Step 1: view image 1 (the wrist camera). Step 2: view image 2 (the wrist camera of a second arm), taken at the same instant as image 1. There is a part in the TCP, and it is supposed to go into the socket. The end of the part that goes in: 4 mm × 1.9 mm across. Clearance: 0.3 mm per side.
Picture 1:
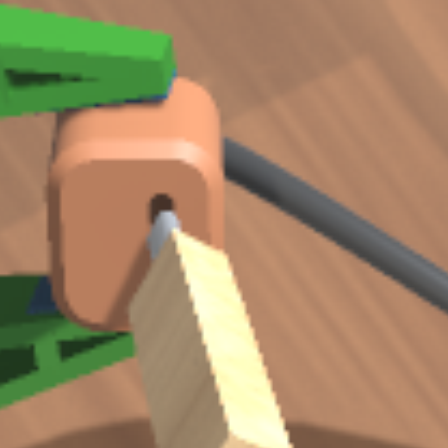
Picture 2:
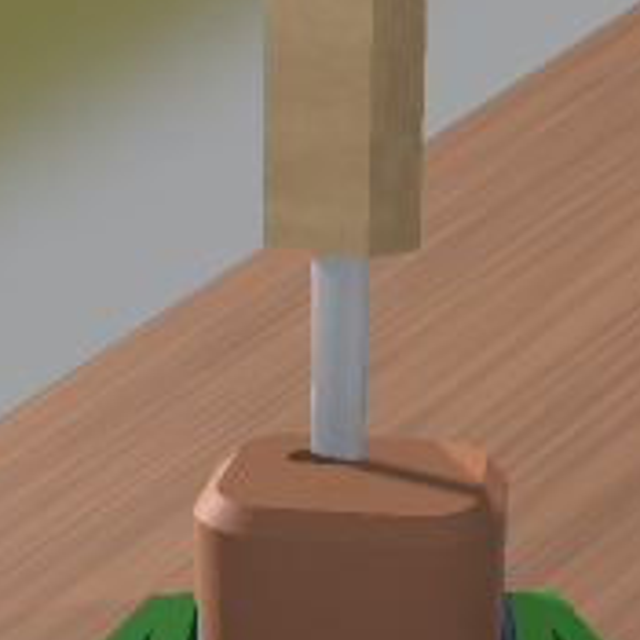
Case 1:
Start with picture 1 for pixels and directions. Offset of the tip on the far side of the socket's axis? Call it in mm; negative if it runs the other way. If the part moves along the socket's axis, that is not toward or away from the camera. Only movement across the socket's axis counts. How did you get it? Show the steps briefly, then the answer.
Picture 1: tip at (161, 228), socket at (161, 216)
Picture 2: tip at (337, 454), socket at (321, 457)
Let g be the gap along the axis, d the offset away from picture 1's camera, and s the offset to the right in picture 1
s ≈ 0.0 mm
In picture 1 it looks 1.1 mm out along the axis: 0.34 g + 0.94 d = 1.1
In picture 2 it looks 0.2 mm out along the axis: 0.94 g - 0.07 d + 0.33 s = 0.2
Solving: g = 0.3 mm, d = 1.1 mm
So: 1.1
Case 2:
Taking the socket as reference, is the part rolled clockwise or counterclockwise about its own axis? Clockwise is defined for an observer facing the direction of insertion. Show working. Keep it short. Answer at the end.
Across its tip, its midline runs from (153, 224) to (170, 232)
Matched to the socket, that would run from (152, 228) to (171, 227)
So it's rolled about 30° clockwise
So: Clockwise
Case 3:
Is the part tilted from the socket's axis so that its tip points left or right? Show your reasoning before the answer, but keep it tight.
Tip at (161, 228)
30 mm back along its center line: (196, 353)
If it were straight, that would be at (160, 354)
The difference has a component of 35.8 px right
At about 11.95 px/mm, that's 35.8 / 11.95 = 3.0 mm
Its back end leans asin(3.0 / 30) = 6° that way, so its tip points left
So: Left
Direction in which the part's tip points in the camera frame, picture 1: [-0.16, -0.46, 0.87]
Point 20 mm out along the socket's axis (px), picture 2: (320, 159)
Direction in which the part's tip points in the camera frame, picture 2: [-0.03, 0.97, 0.26]
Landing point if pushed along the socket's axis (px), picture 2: (337, 458)
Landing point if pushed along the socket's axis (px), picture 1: (161, 227)
